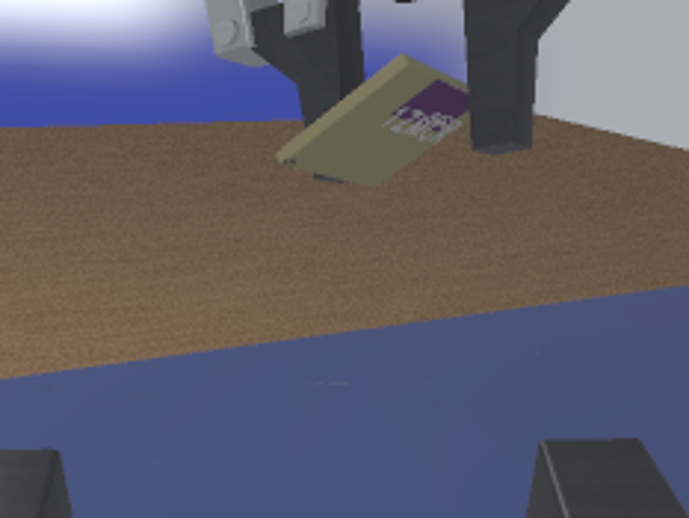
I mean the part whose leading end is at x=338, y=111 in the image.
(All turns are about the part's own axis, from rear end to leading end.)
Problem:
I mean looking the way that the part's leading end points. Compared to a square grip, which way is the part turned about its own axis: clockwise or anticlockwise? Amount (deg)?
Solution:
25 degrees clockwise
